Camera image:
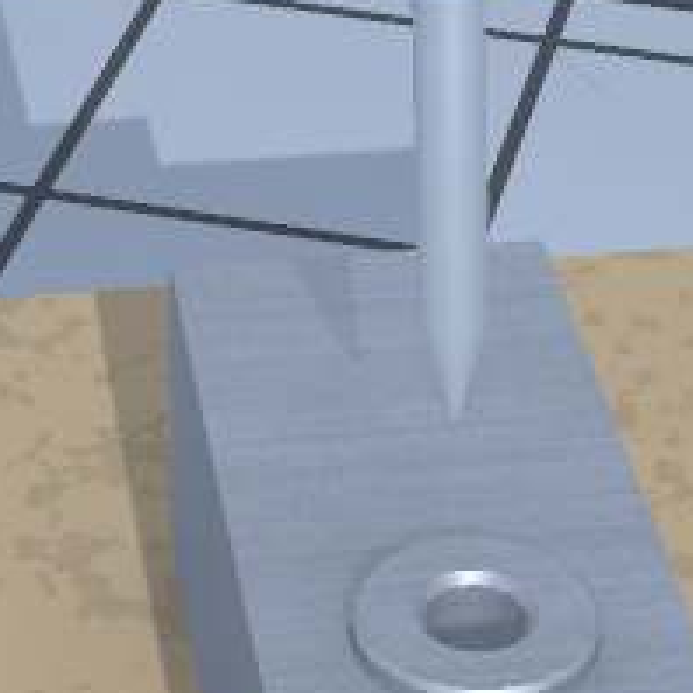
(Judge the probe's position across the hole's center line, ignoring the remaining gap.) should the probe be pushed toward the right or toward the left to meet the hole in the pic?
toward the right
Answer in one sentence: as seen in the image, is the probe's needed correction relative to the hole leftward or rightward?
Its needed correction is rightward.
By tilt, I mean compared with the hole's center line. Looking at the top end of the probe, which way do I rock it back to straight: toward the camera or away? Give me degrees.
Toward the camera, 16°
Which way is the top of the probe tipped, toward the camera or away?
away
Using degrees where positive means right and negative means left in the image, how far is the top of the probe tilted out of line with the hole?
-4°
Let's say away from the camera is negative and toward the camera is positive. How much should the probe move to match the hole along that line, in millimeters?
+3.2 mm
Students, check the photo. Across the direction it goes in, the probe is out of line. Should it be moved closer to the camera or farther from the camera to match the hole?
Closer
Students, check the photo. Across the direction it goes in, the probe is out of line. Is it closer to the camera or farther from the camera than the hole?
Farther
